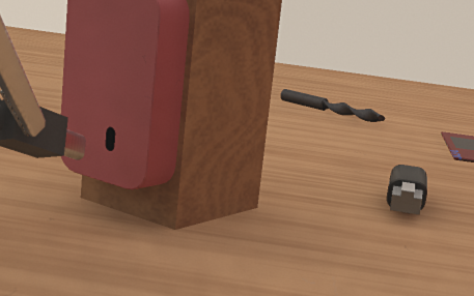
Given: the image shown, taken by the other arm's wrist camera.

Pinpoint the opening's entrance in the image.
(110, 139)
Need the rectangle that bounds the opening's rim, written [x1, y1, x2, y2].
[105, 126, 115, 151]
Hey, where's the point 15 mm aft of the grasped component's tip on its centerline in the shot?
(44, 135)
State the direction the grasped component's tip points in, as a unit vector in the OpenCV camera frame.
[0.47, 0.20, 0.86]
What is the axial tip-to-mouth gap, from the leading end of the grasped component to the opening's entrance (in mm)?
19
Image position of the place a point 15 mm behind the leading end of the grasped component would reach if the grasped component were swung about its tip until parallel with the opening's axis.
(40, 152)
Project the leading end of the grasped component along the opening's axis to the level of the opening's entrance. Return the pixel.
(125, 142)
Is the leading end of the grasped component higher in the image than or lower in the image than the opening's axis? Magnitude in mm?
2 mm lower
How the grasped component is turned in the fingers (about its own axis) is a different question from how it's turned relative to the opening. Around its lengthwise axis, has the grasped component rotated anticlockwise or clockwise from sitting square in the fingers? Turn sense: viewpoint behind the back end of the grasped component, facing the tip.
anticlockwise
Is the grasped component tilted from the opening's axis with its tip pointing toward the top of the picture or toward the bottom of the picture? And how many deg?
19° down
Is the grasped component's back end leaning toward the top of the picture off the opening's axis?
yes
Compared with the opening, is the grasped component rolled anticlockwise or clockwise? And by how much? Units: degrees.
17° anticlockwise
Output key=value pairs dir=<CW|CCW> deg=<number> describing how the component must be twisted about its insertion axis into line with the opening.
dir=CW deg=17
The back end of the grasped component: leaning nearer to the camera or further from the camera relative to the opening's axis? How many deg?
7° nearer
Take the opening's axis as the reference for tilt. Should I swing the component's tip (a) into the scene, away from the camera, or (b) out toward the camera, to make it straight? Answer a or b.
b
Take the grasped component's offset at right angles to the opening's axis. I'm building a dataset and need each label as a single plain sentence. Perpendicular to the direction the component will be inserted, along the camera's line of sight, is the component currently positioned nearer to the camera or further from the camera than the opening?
It is positioned nearer to the camera.
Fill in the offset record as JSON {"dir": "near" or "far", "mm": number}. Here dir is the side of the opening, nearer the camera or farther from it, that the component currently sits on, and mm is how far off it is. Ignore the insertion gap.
{"dir": "near", "mm": 6}
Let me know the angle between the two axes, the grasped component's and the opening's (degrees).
20
